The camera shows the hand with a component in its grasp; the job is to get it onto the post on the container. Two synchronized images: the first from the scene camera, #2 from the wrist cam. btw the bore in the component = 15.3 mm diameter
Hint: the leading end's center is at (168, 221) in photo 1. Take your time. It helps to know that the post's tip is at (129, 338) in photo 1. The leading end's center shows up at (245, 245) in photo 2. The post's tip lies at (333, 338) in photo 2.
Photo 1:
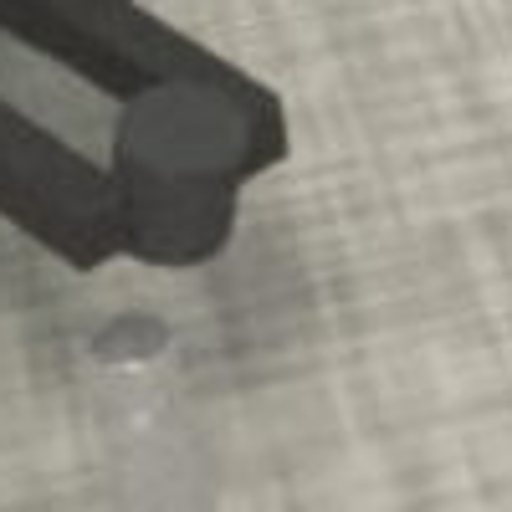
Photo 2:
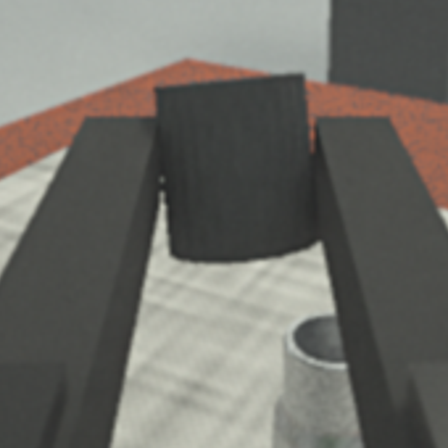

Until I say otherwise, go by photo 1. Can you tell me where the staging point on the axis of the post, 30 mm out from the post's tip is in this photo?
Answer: (100, 199)

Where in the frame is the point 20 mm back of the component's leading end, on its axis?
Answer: (181, 139)

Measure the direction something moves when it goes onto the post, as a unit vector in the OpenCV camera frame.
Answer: [-0.02, 0.80, 0.60]

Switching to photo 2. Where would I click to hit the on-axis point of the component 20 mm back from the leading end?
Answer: (230, 99)

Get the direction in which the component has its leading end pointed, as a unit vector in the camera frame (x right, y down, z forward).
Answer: [0.10, 0.99, -0.05]

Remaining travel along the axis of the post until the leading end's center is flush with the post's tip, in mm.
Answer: 16.1 mm

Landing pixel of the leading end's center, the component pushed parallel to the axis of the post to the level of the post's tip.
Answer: (244, 348)

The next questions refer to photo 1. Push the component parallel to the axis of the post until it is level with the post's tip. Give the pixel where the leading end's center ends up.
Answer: (182, 294)

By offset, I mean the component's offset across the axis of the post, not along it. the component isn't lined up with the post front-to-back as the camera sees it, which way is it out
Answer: back, away from the camera

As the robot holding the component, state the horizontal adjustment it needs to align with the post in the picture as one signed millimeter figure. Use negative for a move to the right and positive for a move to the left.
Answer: +10.0 mm

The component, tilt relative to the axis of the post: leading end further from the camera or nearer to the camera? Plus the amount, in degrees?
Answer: further, 11 degrees

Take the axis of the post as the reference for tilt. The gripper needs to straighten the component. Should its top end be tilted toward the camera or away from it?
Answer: away

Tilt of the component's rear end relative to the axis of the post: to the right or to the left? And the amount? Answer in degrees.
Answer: right, 13 degrees

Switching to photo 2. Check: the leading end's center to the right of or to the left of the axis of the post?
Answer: left

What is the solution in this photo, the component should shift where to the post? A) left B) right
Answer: B
